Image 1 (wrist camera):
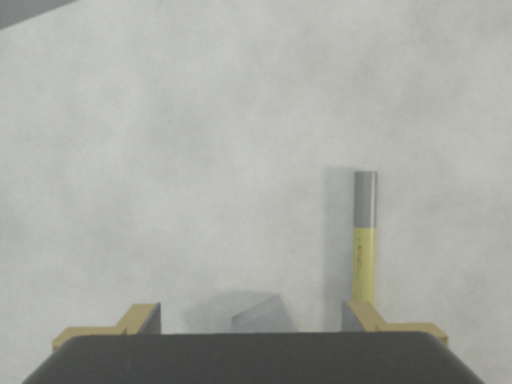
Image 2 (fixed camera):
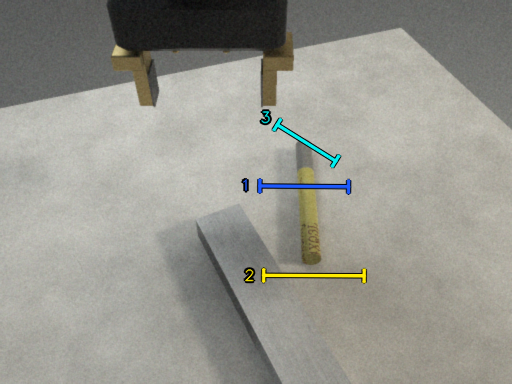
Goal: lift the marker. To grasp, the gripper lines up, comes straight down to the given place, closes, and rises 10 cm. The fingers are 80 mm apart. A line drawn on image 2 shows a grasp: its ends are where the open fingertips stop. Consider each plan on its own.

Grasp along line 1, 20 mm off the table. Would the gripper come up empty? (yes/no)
yes

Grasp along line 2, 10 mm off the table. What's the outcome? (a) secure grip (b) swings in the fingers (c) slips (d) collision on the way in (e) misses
d
